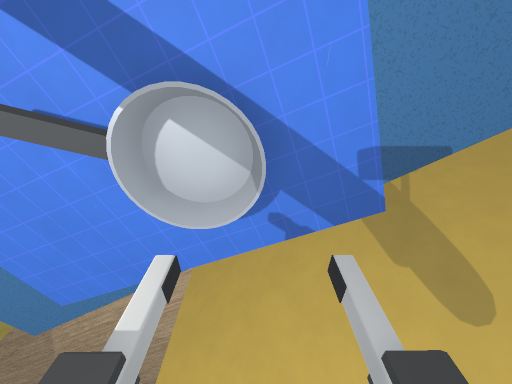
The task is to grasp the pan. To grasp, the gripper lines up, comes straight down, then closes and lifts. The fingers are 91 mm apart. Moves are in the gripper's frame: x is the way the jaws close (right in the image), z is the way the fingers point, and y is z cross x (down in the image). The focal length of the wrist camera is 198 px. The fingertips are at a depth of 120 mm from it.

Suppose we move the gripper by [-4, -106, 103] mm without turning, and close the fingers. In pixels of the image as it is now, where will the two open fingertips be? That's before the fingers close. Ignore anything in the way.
[192, 64] and [307, 64]

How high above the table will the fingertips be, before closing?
15 mm

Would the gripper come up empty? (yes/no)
yes
